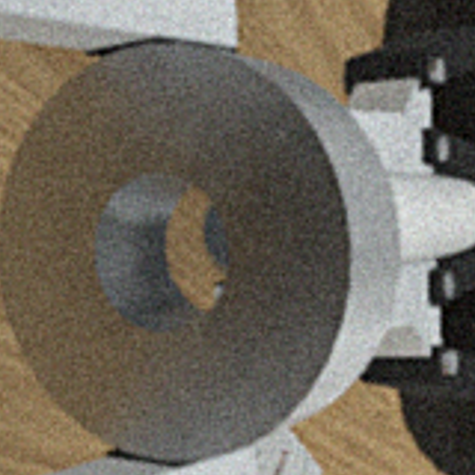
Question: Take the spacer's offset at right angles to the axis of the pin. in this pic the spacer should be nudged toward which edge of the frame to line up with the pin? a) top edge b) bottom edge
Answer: a
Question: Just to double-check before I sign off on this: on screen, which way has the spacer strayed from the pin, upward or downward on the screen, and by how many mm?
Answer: Downward, 2 mm
